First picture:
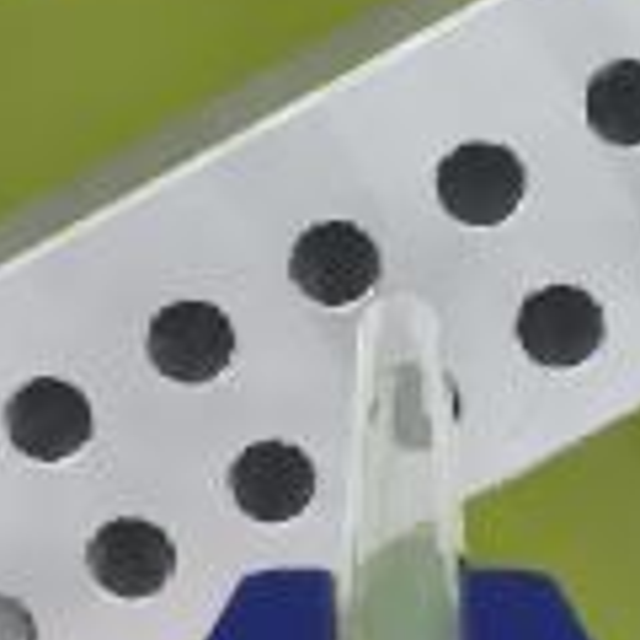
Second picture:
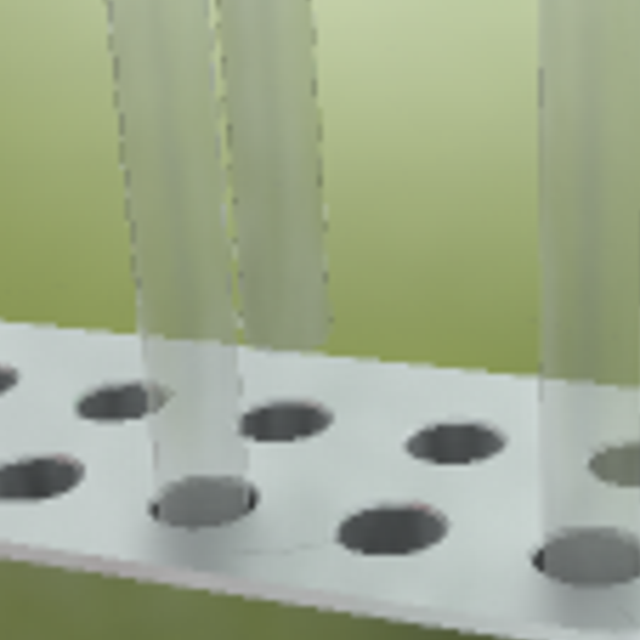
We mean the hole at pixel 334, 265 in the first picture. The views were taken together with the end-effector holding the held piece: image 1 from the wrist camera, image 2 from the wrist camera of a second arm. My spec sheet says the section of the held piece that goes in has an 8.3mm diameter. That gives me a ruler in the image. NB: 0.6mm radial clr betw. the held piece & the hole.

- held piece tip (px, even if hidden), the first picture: (398, 329)
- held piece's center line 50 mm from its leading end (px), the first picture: (398, 510)
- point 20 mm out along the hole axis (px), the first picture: (328, 315)
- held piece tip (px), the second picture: (287, 338)
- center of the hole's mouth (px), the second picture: (281, 419)
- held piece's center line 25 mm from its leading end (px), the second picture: (269, 77)
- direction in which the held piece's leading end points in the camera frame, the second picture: [0.05, 0.92, 0.39]
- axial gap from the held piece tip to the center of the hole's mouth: 11.9 mm
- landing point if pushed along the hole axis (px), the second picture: (295, 452)
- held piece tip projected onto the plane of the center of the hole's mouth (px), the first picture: (398, 298)
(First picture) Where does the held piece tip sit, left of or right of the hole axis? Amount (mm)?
right, 7.0 mm
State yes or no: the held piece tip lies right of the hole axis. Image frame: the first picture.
yes
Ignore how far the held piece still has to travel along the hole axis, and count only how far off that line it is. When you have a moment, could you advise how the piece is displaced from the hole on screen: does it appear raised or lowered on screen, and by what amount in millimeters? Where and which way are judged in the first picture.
Lowered, 3.8 mm
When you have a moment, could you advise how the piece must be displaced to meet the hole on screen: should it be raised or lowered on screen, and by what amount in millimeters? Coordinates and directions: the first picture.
Raised, 3.8 mm
